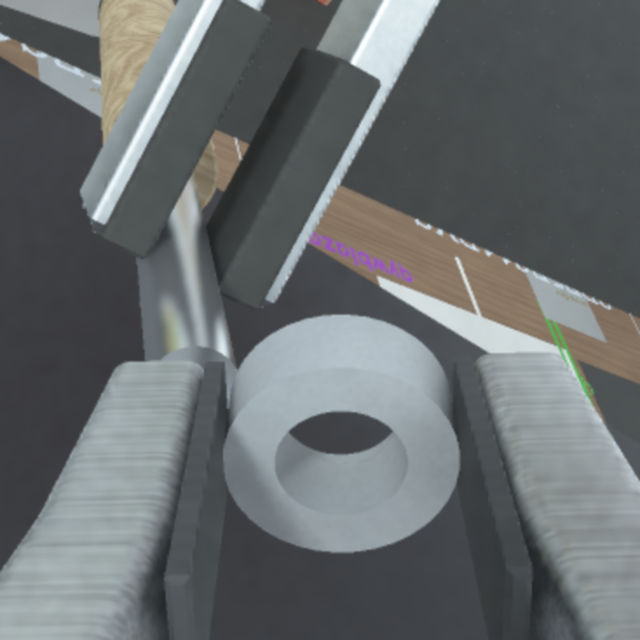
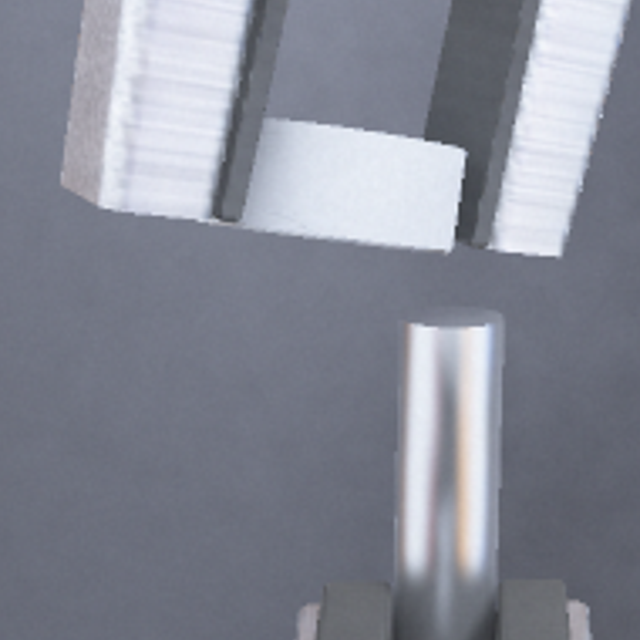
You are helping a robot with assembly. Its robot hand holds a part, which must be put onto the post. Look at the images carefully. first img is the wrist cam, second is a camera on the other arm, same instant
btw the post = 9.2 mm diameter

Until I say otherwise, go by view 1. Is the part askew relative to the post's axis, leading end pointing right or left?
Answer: Right
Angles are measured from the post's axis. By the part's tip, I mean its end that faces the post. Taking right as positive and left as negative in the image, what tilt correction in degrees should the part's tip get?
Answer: -11°
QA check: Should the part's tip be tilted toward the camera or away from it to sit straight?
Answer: The tip should be tilted 2° away from the camera.
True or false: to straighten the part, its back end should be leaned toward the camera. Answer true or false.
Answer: true
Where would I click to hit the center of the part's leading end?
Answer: [340, 406]
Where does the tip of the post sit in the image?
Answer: [193, 385]
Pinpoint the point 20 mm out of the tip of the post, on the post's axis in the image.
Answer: [211, 507]
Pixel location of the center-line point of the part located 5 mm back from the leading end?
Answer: [340, 438]
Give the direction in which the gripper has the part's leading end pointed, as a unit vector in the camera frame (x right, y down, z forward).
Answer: [0.01, -0.49, 0.87]
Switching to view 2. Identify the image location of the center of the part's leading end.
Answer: [323, 237]
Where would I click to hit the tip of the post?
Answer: [452, 316]
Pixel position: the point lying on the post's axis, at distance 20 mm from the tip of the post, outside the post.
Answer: [458, 92]
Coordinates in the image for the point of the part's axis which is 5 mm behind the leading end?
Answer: [333, 177]
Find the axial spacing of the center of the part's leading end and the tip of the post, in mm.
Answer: 8.3
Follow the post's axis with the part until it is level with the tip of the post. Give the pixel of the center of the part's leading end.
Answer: [321, 337]
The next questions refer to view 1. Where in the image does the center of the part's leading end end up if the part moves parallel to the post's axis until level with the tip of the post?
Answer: [325, 362]
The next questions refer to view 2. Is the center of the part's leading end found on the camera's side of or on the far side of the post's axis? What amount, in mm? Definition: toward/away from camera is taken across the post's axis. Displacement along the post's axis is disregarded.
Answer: 7.8 mm to the camera's side
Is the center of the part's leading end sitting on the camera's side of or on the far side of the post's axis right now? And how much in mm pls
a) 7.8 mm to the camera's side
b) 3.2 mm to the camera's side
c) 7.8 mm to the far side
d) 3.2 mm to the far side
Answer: a
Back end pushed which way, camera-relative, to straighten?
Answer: Toward the camera.
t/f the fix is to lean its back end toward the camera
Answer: true
